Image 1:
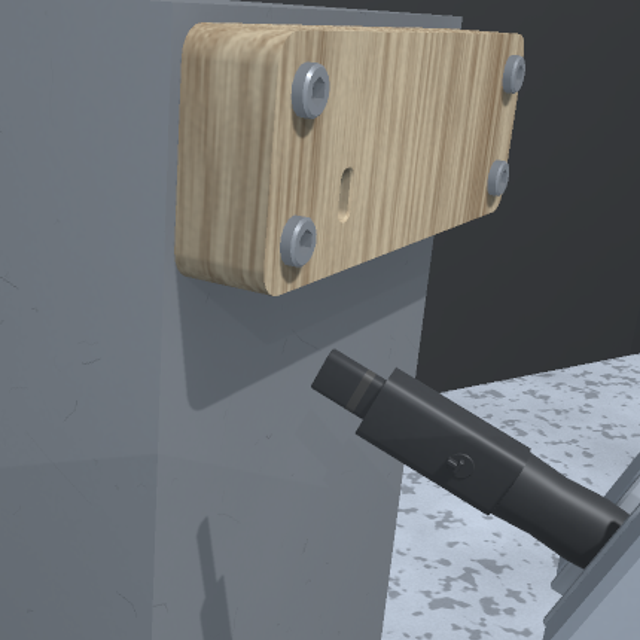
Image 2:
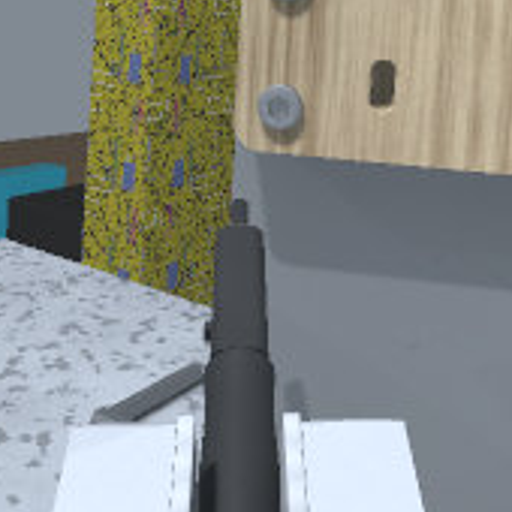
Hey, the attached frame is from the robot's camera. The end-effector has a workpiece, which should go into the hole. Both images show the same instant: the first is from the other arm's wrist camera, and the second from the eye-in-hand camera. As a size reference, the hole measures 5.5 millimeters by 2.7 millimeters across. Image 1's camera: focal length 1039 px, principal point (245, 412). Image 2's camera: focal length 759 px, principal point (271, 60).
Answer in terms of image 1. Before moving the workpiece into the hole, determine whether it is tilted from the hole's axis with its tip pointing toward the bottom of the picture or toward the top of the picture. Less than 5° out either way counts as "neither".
Up

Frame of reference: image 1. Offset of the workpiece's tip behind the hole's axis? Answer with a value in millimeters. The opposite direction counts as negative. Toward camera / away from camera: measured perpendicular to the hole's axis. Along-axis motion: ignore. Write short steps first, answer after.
Tip at (321, 367), hole at (345, 195)
Gap along the axis ≈ 6.2 mm
Pushed straight in, it lands at (270, 354)
Its miss has a component of 40.8 px toward the viewer
Scale that way ≈ 4.13 px/mm
Offset = 40.8 / 4.13 = 9.9 mm
So: -9.9

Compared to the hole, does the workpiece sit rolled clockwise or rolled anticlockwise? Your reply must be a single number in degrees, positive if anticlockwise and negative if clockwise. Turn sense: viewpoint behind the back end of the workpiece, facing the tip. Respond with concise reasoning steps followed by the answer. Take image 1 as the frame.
Across its tip, its midline runs from (311, 385) to (332, 349)
Matched to the hole, that would run from (311, 386) to (332, 349)
So it's rolled about 1° anticlockwise
So: 1

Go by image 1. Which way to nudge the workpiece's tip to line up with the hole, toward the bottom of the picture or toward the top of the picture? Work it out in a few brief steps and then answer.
Tip at (321, 367), hole at (345, 195)
Gap along the axis ≈ 6.2 mm
Pushed straight in, it lands at (270, 354)
Its miss has a component of 171.3 px toward the bottom of the picture
Scale that way ≈ 9.3 px/mm
Offset = 171.3 / 9.3 = 18.4 mm
So: Up

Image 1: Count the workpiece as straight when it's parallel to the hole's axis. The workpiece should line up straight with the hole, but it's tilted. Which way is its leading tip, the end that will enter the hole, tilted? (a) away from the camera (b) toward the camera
b

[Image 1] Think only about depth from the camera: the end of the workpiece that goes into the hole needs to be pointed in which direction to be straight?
Away from the camera

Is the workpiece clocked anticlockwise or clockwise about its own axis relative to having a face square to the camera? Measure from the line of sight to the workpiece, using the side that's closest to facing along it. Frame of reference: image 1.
Anticlockwise
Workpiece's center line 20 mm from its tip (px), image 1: (491, 471)
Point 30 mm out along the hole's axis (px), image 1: (619, 240)
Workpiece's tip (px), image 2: (239, 216)
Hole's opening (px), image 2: (382, 86)
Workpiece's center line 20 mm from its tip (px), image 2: (239, 361)
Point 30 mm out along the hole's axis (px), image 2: (380, 116)
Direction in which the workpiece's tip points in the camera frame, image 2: [-0.04, -0.44, 0.90]
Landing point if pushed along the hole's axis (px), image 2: (249, 203)

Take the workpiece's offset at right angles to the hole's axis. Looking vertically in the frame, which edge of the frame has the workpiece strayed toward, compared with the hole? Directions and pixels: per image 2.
The bottom edge

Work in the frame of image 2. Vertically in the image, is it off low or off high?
Low
